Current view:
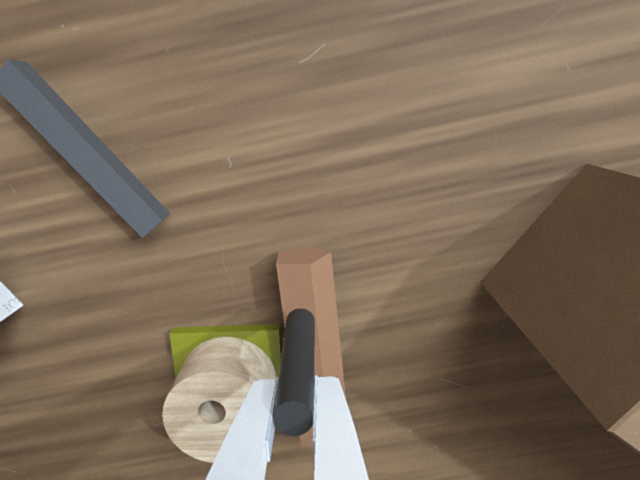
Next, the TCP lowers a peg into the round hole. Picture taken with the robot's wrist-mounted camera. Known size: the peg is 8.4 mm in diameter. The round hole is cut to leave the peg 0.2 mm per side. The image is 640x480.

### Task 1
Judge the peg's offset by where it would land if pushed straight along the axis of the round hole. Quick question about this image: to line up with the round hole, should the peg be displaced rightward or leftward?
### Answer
It should be displaced leftward.
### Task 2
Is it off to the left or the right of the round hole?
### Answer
right
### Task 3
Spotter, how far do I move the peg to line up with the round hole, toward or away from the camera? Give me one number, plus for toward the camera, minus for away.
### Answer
-37.4 mm
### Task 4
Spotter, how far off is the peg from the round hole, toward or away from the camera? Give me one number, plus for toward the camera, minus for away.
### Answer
+37.4 mm
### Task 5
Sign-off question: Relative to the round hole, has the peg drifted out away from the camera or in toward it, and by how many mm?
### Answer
In toward the camera, 37.4 mm
